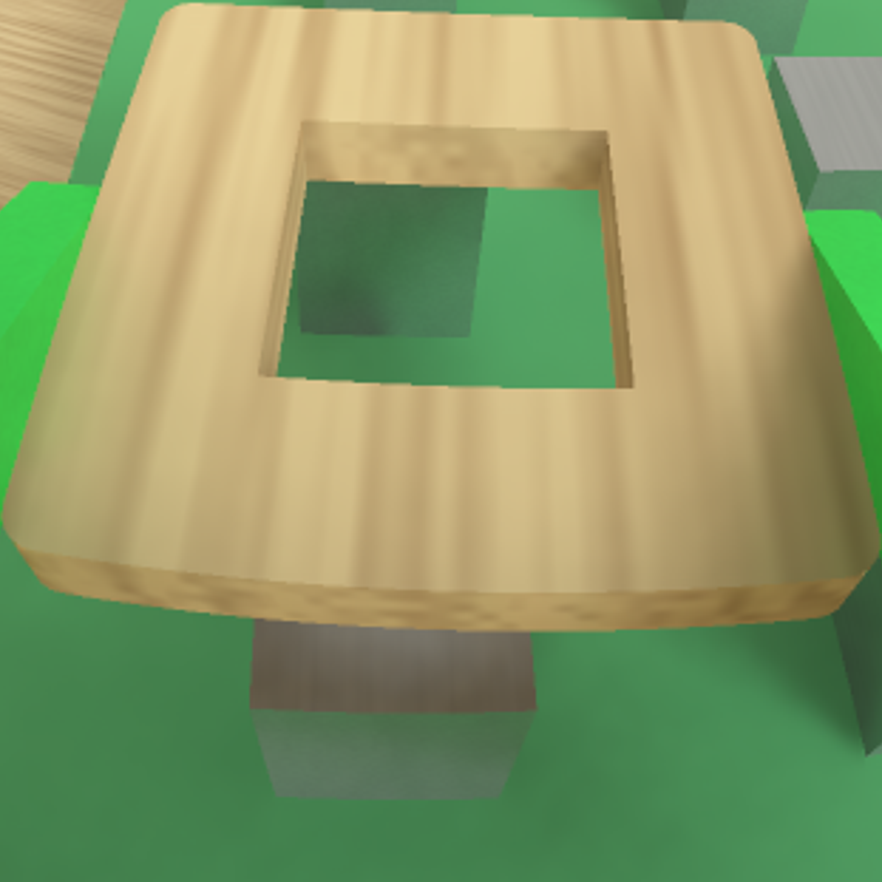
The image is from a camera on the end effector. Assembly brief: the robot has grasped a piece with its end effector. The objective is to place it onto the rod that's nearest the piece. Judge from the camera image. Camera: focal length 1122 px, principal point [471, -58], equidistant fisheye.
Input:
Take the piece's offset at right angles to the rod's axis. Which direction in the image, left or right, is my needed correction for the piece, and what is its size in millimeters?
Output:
Left, 2 mm

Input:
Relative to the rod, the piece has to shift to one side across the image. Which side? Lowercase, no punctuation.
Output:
left

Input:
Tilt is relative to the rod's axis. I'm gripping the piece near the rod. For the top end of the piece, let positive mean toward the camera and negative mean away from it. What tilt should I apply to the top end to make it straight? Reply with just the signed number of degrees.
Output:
-1.9

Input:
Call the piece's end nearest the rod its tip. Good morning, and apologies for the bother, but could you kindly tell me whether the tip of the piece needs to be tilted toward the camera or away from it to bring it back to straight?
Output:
Toward

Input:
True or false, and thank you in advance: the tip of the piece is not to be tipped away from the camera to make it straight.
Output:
True

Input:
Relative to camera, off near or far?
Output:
Far

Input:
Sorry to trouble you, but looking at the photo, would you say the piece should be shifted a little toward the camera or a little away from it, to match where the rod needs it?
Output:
toward

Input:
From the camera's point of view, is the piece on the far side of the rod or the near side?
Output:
The far side

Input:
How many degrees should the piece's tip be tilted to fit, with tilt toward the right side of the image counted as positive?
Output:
-2.3°

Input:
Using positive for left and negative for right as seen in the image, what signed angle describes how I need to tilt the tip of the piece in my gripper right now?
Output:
2.3°

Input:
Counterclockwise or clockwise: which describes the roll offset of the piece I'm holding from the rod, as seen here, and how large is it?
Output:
Clockwise, 3.4°.

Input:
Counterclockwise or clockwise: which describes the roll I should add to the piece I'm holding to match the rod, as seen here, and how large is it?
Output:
Counterclockwise, 3.4°.
